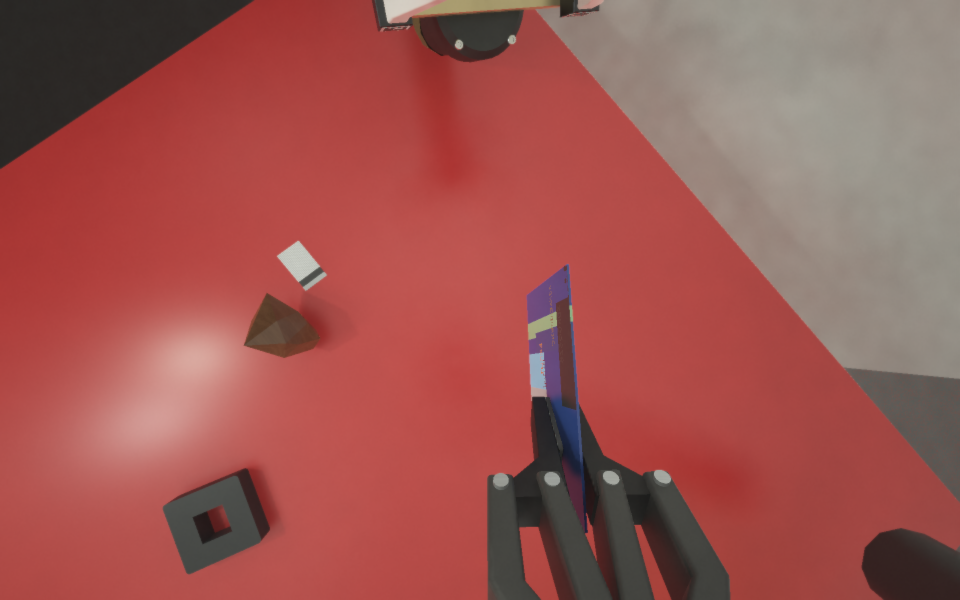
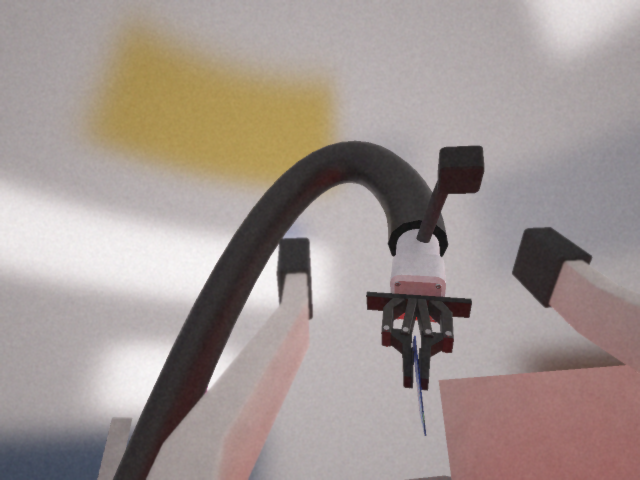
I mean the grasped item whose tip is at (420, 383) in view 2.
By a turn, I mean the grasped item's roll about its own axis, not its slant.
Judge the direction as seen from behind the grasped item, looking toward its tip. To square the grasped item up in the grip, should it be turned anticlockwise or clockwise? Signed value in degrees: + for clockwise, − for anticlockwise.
-8
